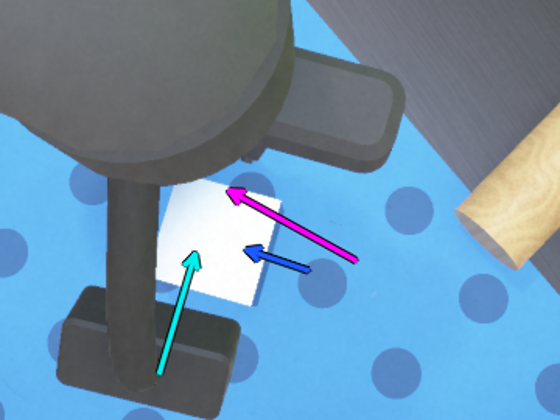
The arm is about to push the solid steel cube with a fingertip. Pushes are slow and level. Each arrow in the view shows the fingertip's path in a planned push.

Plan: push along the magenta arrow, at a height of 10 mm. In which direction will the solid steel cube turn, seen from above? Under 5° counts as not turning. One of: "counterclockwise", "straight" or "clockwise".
counterclockwise
